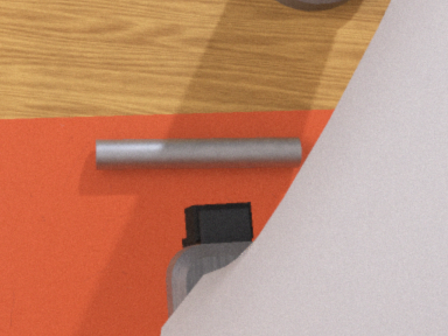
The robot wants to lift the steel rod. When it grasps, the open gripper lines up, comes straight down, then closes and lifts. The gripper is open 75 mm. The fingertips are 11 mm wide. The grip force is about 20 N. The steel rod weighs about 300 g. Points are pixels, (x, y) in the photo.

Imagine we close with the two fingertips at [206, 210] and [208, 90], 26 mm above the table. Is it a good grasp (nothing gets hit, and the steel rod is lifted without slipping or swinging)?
No.
